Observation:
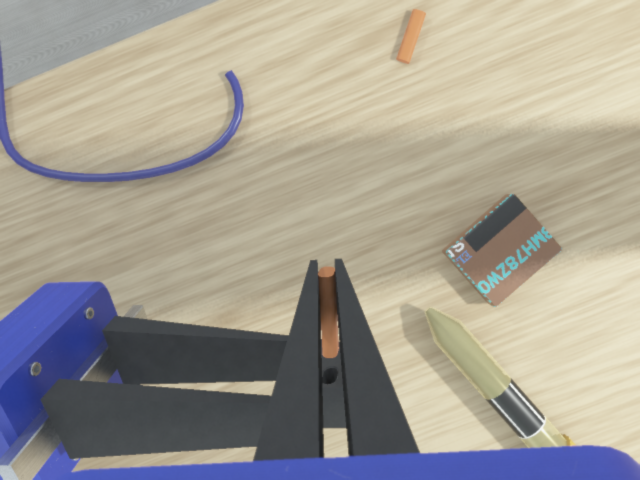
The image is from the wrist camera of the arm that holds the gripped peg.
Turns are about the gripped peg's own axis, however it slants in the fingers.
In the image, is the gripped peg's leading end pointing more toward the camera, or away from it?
away
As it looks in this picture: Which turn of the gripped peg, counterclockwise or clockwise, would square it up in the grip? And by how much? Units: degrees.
counterclockwise, 11°
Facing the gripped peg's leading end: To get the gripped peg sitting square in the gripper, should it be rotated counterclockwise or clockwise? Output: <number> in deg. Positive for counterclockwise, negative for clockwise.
-11
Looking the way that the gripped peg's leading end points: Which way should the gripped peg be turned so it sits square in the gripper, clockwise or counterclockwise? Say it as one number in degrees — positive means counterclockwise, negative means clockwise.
11
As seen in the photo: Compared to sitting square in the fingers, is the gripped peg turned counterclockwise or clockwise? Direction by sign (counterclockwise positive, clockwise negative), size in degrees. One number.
-11
